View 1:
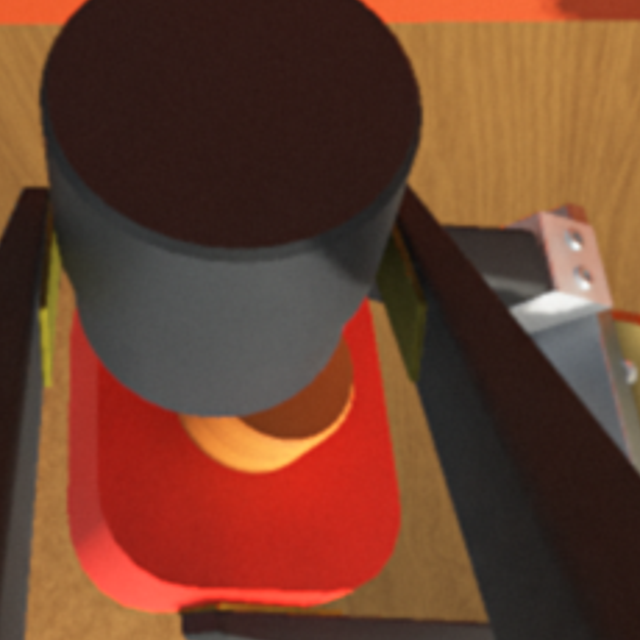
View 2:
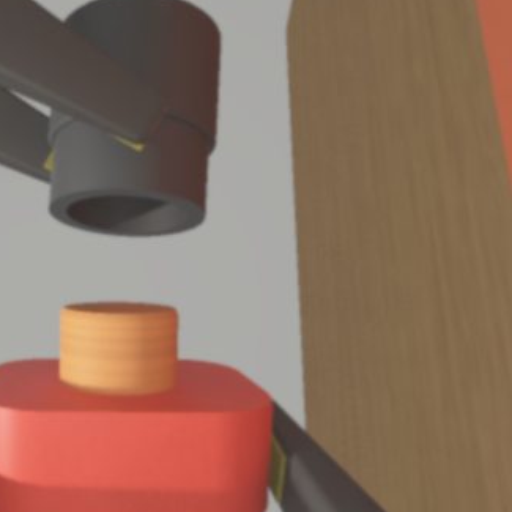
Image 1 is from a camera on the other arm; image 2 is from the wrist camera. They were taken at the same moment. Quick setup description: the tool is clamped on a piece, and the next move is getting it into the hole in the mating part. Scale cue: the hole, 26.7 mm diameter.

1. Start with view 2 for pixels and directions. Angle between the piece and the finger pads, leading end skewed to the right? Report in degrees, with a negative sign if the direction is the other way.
3
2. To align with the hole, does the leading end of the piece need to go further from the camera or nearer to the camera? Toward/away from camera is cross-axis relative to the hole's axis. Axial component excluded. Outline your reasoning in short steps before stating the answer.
View 2: leading end at [119, 307], hole at [125, 215]
View 1: leading end at [279, 359], hole at [209, 281]
Let g be the gap along the axis, d the offset away from view 2's camera, and s the offset to the right in view 2
s ≈ -0.1 mm
In view 2 it looks 18.1 mm out along the axis: 0.95 g + 0.3 d = 18.1
In view 1 it looks 10.9 mm across the axis (right is positive): -1.0 d - 0.08 s = 10.9
Solving: g = 22.5 mm, d = -10.9 mm
=> further
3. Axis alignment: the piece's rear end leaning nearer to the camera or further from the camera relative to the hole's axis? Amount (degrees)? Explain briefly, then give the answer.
If it were straight, the piece would be seen about 81° from end-on
It's seen about 96° from end-on
Its rear end leans 96 - 81 = 15° further from the camera, so its leading end points nearer to the camera
=> 15 degrees further
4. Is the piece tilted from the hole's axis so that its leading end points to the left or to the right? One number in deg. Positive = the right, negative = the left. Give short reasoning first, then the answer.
Leading end at [119, 307]
30 mm back along its center line: [117, 453]
If it were straight, that would be at [108, 461]
The difference has a component of 8.5 px to the right
At about 5.07 px/mm, that's 8.5 / 5.07 = 1.7 mm
Its rear end leans asin(1.7 / 30) = 3° that way, so its leading end points to the left
=> -3
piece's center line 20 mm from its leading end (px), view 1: [233, 400]
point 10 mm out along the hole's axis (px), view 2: [122, 259]
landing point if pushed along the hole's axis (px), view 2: [126, 199]
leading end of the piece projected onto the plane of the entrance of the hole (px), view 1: [296, 286]
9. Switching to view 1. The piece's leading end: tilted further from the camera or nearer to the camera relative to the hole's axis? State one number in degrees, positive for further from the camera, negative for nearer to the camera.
-1
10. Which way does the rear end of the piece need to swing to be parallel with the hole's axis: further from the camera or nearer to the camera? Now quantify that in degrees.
1 degree nearer
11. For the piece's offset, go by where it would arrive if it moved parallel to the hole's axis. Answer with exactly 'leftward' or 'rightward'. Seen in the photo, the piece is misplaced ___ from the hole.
rightward
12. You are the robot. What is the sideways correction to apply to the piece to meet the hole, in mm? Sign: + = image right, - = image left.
-10.8 mm
